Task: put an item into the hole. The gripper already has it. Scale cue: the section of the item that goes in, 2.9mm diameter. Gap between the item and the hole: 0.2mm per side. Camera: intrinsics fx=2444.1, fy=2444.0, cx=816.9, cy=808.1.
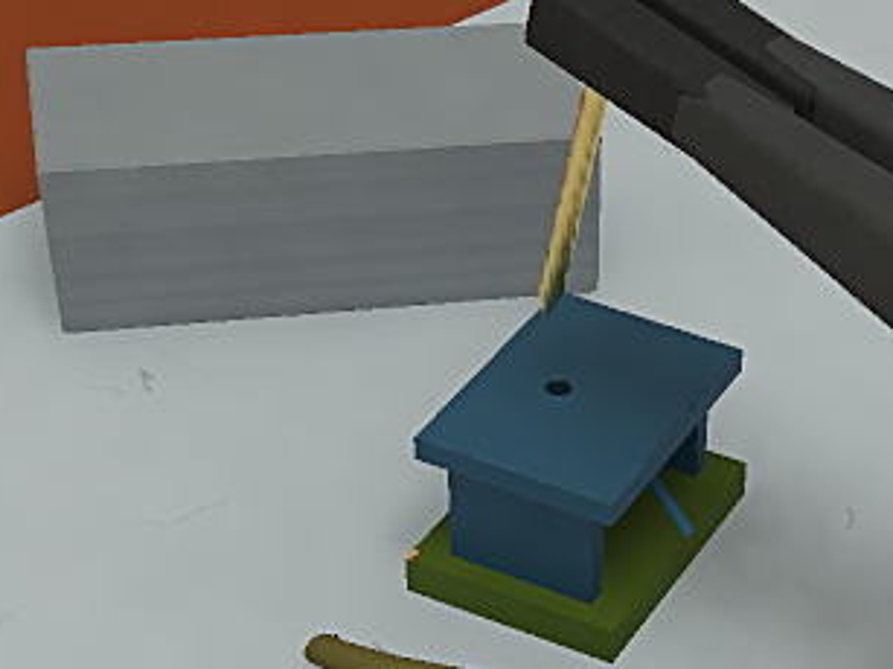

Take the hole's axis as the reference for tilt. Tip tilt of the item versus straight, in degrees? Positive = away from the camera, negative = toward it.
+8°
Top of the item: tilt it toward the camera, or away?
Away
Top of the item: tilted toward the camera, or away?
Toward
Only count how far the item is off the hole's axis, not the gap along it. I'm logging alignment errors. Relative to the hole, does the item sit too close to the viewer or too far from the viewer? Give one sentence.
It sits too close to the viewer.
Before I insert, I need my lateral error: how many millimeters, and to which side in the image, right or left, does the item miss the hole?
1.6 mm, left
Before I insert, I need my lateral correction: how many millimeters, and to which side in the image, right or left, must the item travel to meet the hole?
1.6 mm, right
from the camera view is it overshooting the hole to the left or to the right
to the left
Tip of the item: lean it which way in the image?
Right
